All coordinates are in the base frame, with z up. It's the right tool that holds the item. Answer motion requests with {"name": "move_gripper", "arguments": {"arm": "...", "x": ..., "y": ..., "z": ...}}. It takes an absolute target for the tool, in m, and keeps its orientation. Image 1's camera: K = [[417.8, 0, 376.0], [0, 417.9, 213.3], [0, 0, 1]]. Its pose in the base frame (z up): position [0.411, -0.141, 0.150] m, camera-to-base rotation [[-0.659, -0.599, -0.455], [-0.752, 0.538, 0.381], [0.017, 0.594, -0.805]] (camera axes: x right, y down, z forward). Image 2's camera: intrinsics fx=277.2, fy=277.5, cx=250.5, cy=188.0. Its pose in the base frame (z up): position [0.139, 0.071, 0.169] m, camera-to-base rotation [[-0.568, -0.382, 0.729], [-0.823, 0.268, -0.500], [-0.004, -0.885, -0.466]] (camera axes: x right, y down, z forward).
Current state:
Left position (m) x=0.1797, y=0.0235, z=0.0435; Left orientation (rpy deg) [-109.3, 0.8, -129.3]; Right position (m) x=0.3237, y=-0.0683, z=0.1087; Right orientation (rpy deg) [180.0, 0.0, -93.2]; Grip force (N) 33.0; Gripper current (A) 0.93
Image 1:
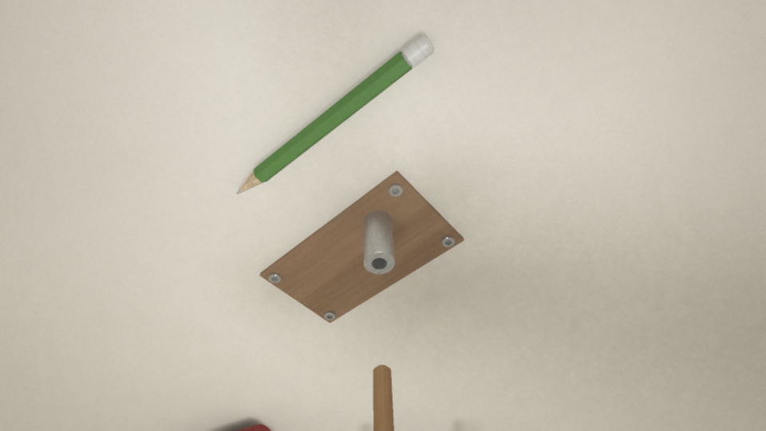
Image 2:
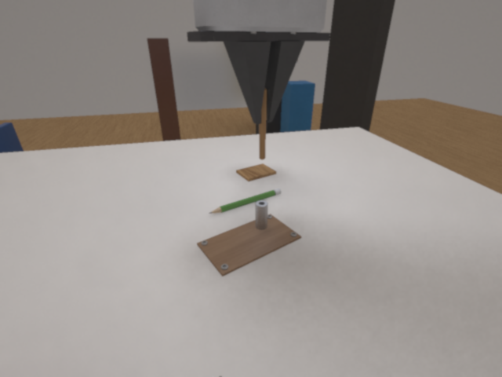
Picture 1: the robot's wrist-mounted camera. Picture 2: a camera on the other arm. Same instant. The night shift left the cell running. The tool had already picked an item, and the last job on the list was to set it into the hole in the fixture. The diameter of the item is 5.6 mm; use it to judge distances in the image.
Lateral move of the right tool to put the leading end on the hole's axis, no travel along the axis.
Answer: {"name": "move_gripper", "arguments": {"arm": "right", "x": 0.3235, "y": -0.0684, "z": 0.1087}}
